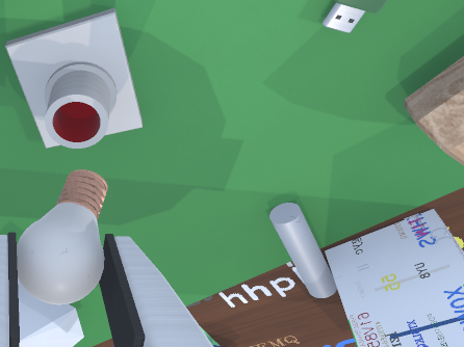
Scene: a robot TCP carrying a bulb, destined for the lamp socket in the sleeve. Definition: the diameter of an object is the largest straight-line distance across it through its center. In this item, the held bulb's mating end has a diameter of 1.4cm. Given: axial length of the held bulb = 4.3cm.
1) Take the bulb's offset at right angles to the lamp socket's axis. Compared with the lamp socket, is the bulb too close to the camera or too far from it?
Too far

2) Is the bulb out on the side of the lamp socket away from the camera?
Yes

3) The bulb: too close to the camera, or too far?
Too far

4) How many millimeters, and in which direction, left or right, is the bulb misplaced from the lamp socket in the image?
5.9 mm, right

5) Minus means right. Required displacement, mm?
5.9 mm

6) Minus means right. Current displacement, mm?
-5.9 mm

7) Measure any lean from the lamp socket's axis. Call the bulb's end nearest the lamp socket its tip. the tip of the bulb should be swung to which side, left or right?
left

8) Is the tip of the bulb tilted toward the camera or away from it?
toward

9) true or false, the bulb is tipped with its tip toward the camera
true

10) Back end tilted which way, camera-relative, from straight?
Away from the camera.
